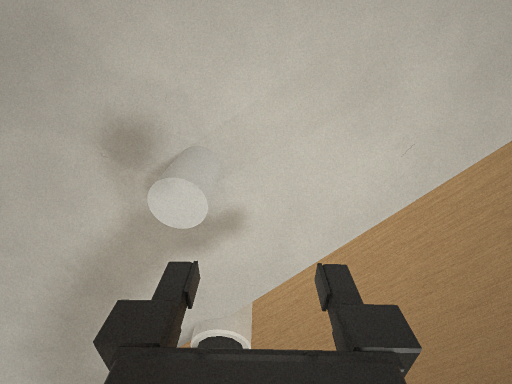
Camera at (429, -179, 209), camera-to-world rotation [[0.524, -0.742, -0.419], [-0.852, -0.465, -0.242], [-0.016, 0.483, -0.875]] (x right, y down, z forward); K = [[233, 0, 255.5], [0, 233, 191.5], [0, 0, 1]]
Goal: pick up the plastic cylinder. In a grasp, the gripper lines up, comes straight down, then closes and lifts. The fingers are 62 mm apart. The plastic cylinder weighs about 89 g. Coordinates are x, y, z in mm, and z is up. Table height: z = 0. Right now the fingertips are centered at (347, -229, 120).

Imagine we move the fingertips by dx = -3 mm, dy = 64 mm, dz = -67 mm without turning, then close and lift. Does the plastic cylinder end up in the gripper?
No

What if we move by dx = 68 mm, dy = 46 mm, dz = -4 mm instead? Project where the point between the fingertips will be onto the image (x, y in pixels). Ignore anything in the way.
(248, 105)

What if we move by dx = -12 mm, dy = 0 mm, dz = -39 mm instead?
(249, 237)

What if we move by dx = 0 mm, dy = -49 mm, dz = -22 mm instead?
(320, 273)

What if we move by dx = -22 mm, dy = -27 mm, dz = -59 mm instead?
(272, 243)
